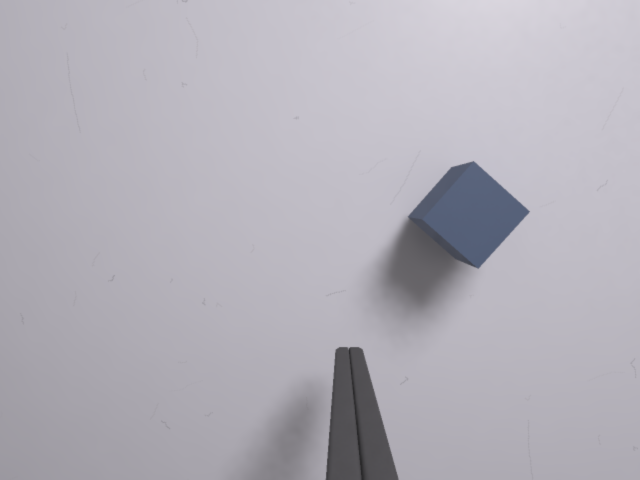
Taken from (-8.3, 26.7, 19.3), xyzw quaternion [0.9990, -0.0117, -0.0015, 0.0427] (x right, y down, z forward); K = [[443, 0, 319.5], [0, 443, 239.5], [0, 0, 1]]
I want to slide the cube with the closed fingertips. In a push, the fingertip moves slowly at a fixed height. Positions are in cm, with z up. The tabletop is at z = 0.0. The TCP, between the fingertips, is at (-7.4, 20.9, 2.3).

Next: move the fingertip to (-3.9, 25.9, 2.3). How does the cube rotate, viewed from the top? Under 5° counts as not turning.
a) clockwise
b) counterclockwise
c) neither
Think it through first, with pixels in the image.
The push goes from (348, 351) to (437, 222).
In the image, it goes mostly up.
The center of mass is at (463, 214). Projected to the push's height, it's at (471, 215).
The push's line passes left of the center of mass.
Pushing up, left of the center of mass, turns it clockwise.
Answer: a
